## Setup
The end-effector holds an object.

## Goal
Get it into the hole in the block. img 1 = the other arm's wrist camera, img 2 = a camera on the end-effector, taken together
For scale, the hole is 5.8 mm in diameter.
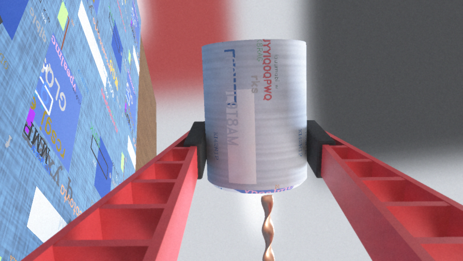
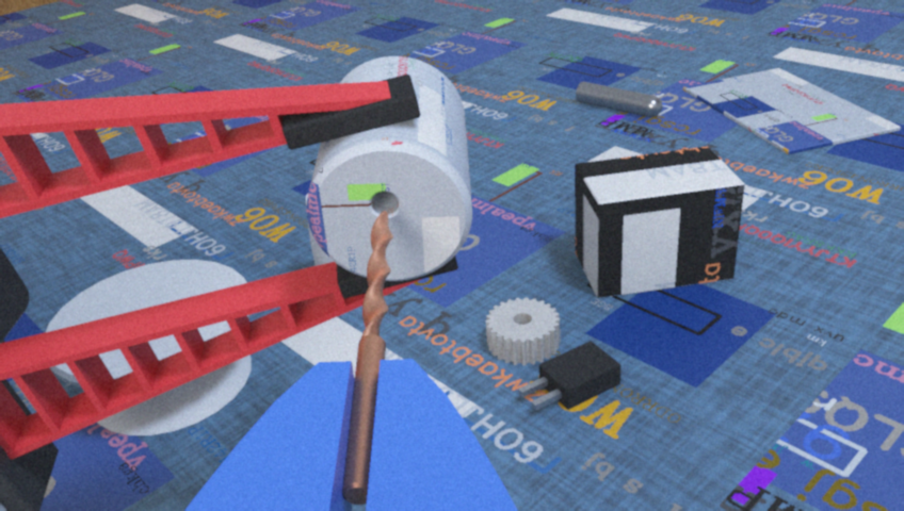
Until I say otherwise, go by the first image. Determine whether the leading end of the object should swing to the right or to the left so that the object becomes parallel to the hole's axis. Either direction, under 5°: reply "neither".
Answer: neither

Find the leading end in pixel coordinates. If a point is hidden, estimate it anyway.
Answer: [267, 195]

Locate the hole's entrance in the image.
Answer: [266, 179]

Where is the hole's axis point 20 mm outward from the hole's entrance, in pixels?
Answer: [267, 233]

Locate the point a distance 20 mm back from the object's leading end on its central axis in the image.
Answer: [268, 249]

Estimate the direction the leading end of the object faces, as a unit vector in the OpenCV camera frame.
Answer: [-0.03, -0.99, -0.13]

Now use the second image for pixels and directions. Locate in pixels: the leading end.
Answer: [383, 219]

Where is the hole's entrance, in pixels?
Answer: [384, 204]

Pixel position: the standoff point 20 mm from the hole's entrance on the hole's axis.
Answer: [379, 260]

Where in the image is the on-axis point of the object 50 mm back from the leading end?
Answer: [367, 397]

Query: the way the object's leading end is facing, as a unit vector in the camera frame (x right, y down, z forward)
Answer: [-0.02, -0.57, 0.82]

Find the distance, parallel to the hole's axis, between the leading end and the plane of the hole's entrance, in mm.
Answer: 6 mm

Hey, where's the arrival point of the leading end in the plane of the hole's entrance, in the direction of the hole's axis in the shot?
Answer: [384, 204]

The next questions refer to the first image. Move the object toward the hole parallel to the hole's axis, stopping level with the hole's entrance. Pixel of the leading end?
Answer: [266, 179]
